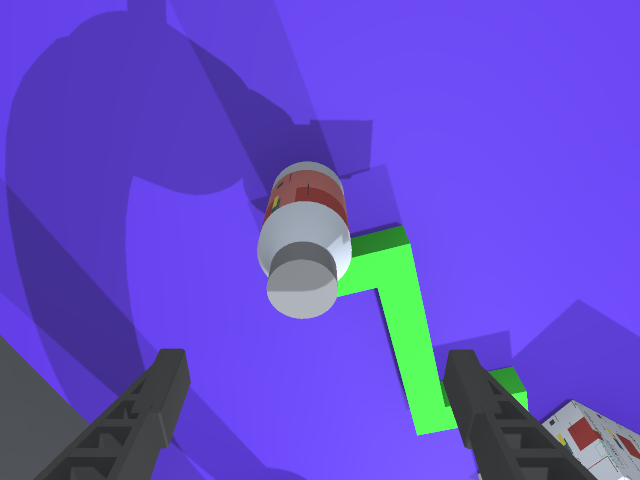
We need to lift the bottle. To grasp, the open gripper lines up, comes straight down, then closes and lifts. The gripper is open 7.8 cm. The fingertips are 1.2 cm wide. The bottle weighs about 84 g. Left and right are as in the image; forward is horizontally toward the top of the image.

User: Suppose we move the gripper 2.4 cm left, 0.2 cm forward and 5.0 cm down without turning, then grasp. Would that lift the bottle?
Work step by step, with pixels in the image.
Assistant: Open fingertips: (162, 272) and (354, 273)
Their height above the table: 8.9 cm
Way in: clear.
The fingers overlap it by 0.8 cm from their tips.
Width at the pads: 2.9 cm
Once gripped, the pads press on it about 5° from head-on.
Weight: about 84 g
Center of mass: (305, 228), 0.3 cm horizontally from the middle of where it's gripped
The pads can hold that.
Answer: Yes

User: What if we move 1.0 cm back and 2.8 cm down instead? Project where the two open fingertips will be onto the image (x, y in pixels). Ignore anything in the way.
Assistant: (212, 330) and (422, 331)

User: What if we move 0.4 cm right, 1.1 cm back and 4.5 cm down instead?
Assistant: (231, 305) and (422, 306)

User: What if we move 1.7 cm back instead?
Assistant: (196, 404) and (438, 404)

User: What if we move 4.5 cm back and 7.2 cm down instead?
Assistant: (240, 328) and (395, 328)

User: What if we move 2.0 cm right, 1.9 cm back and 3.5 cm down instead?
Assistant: (270, 336) and (466, 336)

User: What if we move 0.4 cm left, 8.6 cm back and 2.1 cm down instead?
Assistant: (219, 475) and (396, 475)

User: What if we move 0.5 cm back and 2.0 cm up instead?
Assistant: (171, 433) and (461, 433)
